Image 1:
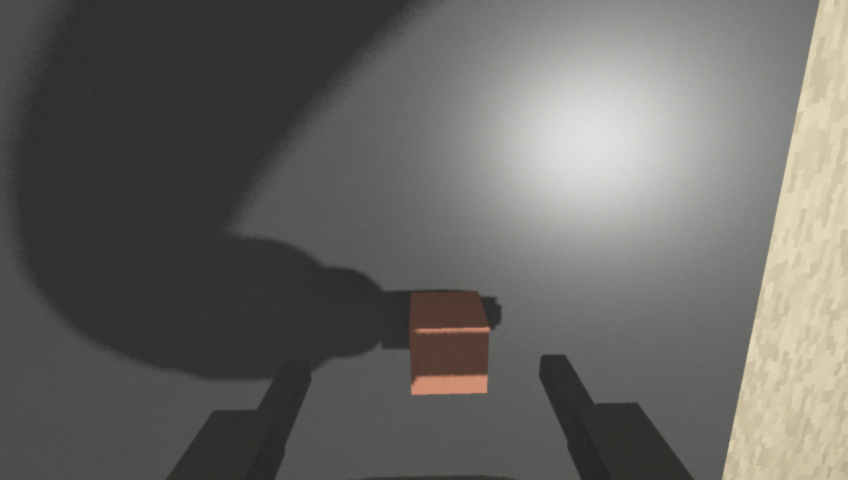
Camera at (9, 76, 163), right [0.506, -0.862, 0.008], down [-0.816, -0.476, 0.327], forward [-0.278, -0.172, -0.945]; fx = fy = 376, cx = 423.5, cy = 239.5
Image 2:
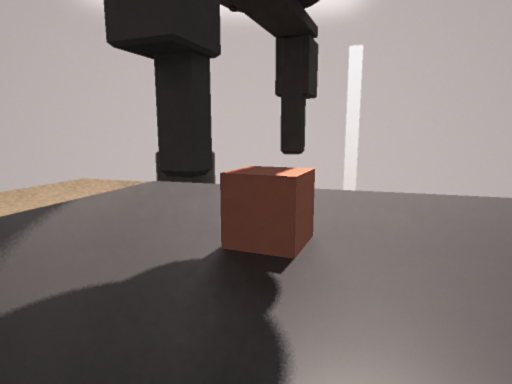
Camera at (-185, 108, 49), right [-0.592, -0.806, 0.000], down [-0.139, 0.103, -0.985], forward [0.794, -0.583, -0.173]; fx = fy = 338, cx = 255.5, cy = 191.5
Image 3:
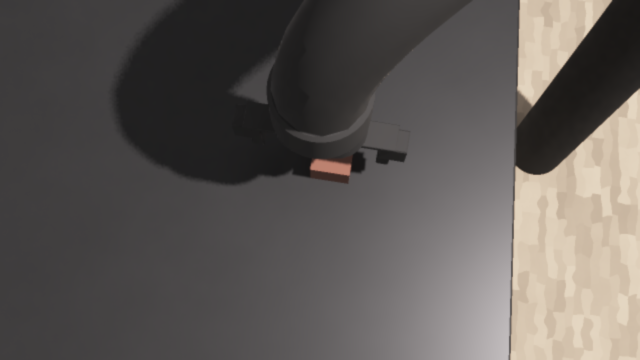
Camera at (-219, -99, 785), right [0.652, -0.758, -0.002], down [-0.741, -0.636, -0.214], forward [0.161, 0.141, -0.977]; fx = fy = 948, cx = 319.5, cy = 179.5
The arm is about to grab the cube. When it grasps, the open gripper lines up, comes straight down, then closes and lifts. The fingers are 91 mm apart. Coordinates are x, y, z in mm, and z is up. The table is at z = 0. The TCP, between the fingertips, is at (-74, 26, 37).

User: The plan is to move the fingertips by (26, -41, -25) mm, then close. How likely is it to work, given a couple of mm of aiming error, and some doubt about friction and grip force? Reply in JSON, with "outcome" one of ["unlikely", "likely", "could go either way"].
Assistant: {"outcome": "unlikely"}
